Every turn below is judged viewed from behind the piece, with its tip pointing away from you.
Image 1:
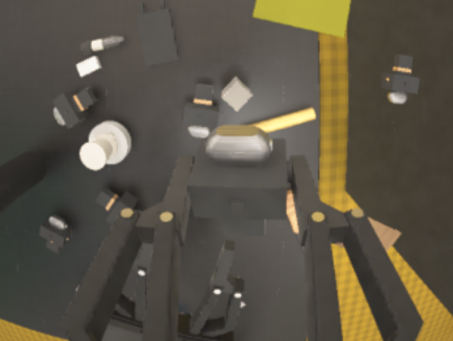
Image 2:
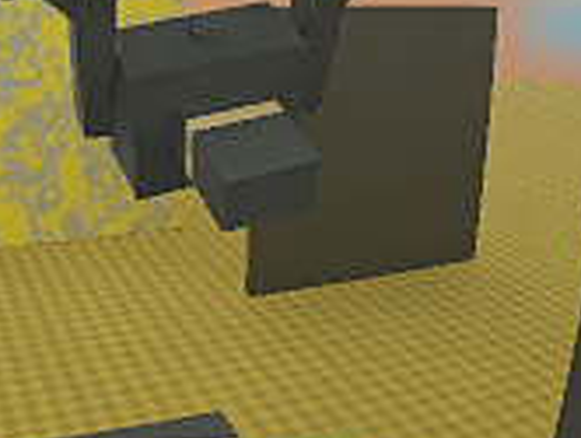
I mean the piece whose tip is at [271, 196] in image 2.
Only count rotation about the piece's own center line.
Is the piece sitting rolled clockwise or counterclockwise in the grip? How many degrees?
Clockwise, 5°
